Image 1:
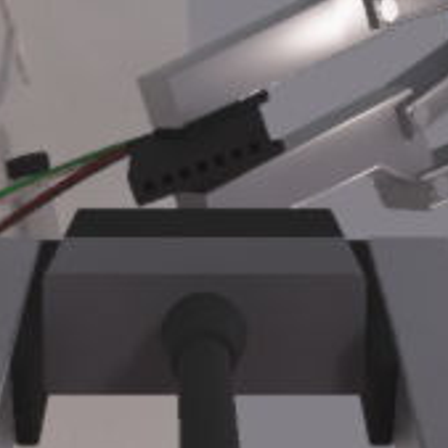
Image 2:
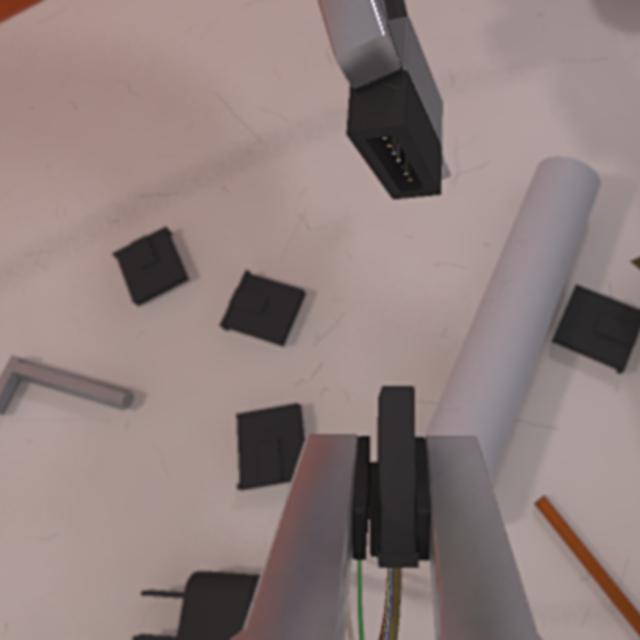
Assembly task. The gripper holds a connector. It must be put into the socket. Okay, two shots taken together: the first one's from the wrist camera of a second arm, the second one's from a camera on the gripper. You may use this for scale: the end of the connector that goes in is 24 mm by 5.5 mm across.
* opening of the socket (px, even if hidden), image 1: (204,257)
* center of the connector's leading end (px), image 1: (201,167)
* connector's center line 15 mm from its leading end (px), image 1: (198,146)
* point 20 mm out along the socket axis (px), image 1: (204,213)
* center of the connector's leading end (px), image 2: (394,391)
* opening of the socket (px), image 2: (398,166)
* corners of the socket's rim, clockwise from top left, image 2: (364,138), (394,135), (426,190), (401,193)
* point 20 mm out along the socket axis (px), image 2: (394,258)
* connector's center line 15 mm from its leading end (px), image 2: (394,479)
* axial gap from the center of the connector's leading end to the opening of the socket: 45.5 mm
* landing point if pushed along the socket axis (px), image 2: (403,167)
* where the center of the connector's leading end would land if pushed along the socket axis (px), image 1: (200,249)

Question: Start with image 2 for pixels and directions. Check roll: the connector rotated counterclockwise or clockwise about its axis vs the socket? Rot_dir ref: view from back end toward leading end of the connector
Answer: clockwise

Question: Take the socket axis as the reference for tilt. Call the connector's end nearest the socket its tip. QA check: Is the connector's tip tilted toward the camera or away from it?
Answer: The tip is tilted 2° toward the camera.

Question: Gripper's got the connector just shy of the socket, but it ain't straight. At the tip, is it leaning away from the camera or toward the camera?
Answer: Toward

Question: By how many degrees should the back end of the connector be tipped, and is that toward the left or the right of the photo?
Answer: 2°, toward the left.

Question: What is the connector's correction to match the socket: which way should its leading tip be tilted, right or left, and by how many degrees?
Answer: Right, 2 degrees

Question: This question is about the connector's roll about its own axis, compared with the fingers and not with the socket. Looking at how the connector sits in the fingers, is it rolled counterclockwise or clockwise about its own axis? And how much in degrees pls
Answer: 3° clockwise

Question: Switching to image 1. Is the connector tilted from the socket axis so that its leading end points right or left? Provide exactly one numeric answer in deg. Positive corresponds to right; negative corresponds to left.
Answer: 3

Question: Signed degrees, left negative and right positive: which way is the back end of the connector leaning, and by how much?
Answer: -3°
